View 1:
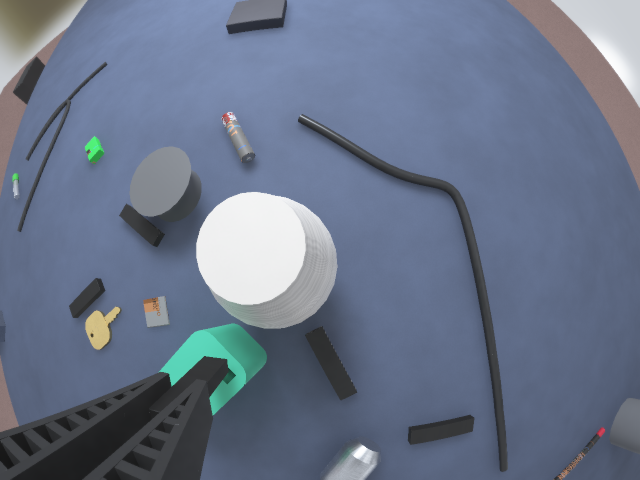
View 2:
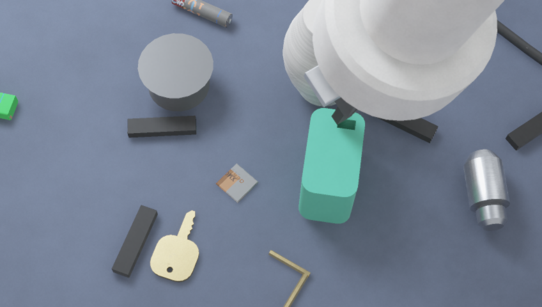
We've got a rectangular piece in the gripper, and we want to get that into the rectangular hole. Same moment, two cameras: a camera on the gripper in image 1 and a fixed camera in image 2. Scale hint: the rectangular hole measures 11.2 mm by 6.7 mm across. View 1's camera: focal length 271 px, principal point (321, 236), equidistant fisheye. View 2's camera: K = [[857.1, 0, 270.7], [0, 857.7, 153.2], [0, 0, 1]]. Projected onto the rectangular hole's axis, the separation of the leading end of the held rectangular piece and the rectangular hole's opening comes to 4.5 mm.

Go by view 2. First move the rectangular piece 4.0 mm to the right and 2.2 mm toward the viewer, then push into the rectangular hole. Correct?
Not yet. Tilt the rectangular piece's tail end 9° to the left and 9° away from the viewer, pivoting on its tip. Twist it 42° clockwise, as seen from its tail end. Then make that move, and slide it straight in.
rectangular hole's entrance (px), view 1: (223, 371)
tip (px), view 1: (216, 363)
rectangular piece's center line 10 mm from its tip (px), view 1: (207, 373)
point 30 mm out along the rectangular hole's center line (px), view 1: (193, 390)
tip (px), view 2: (341, 116)
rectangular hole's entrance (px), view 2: (346, 124)
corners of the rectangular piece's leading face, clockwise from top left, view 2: (331, 116), (345, 107), (351, 116), (336, 125)
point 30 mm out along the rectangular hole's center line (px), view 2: (351, 100)
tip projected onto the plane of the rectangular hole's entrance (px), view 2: (340, 119)
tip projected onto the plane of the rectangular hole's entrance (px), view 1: (220, 361)
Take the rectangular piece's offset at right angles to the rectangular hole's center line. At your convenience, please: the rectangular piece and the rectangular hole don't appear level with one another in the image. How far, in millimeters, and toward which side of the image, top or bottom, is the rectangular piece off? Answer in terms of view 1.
Toward the top, 4.4 mm
